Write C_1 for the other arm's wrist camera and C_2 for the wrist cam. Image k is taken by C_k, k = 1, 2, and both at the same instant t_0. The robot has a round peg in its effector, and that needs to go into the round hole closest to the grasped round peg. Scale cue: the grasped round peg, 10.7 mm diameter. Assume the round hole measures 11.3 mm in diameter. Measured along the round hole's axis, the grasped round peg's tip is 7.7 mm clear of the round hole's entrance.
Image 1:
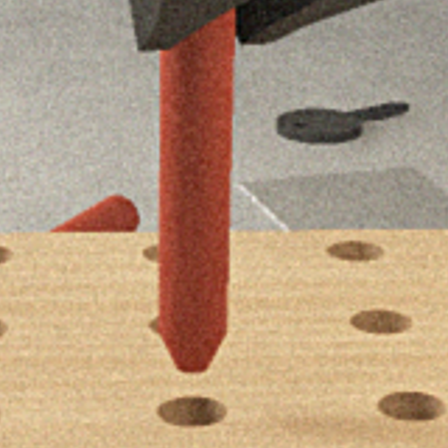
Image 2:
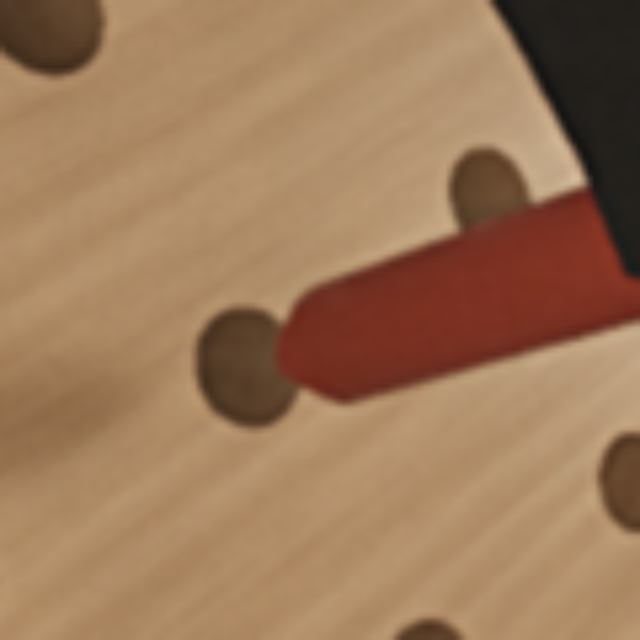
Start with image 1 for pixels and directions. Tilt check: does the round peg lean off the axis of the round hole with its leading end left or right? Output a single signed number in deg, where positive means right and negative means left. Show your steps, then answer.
Leading end at [192, 366]
50 mm back along its center line: [197, 60]
If it were straight, that would be at [193, 52]
The difference has a component of 4.0 px right
At about 6.96 px/mm, that's 4.0 / 6.96 = 0.6 mm
Its tail end leans asin(0.6 / 50) = 1° that way, so its leading end points left
So: -1

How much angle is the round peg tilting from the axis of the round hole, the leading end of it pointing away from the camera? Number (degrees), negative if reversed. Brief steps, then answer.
Leading end at [192, 366]
50 mm back along its center line: [197, 60]
If it were straight, that would be at [193, 52]
The difference has a component of 6.4 px towards the camera
At about 1.83 px/mm, that's 6.4 / 1.83 = 3.5 mm
Its tail end leans asin(3.5 / 50) = 4° that way, so its leading end points away from the camera
So: +4

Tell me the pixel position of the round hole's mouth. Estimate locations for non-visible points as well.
[192, 411]

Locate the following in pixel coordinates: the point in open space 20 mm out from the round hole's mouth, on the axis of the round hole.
[192, 293]

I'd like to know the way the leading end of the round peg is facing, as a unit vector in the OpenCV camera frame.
[-0.07, 0.89, 0.46]

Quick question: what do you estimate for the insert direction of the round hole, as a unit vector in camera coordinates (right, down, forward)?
[-0.05, 0.92, 0.40]

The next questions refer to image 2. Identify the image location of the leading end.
[299, 356]

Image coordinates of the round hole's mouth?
[249, 367]

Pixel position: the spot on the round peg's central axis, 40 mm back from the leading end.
[595, 258]

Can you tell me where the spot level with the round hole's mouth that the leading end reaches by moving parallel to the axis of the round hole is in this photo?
[249, 366]

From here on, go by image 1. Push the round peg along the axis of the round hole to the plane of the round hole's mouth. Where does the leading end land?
[192, 411]
